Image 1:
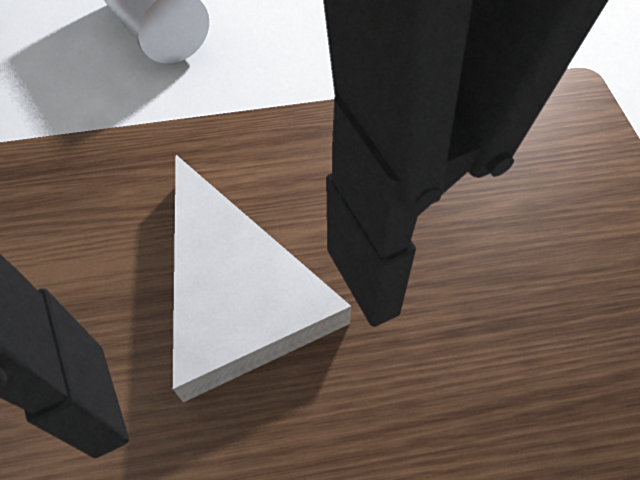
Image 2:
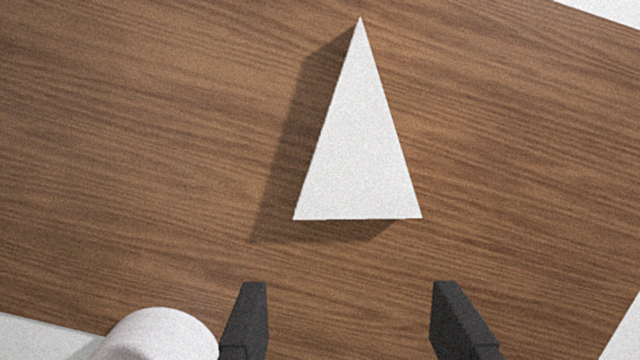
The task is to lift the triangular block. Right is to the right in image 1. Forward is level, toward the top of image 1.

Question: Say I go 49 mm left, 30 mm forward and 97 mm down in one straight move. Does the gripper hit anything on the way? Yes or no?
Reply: Yes
